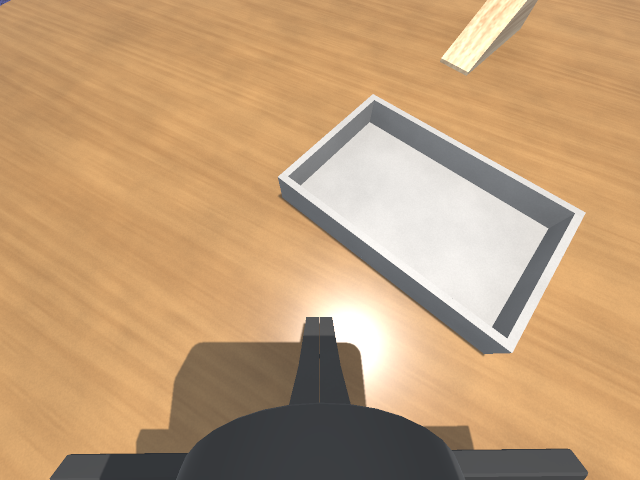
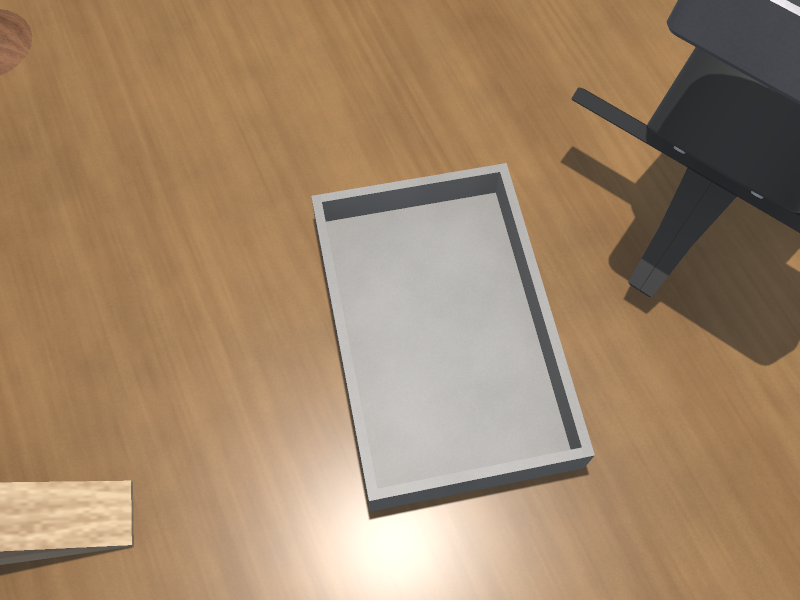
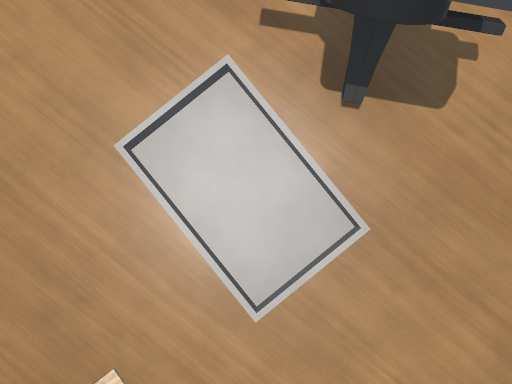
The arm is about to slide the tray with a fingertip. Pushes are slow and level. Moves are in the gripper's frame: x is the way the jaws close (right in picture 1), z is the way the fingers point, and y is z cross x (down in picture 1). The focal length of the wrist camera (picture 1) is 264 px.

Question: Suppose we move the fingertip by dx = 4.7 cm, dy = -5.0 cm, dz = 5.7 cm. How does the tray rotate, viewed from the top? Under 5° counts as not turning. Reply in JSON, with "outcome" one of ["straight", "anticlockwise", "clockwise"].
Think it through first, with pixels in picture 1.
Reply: The push goes from [319, 325] to [398, 188].
In picture 1, it goes mostly up.
The center of mass is at [417, 208]. Projected to the push's height, it's at [420, 203].
The push's line passes left of the center of mass.
Pushing up, left of the center of mass, turns it clockwise.
Answer: {"outcome": "clockwise"}

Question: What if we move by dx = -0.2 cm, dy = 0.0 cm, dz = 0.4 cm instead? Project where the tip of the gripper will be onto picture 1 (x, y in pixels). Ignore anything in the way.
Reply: [314, 319]
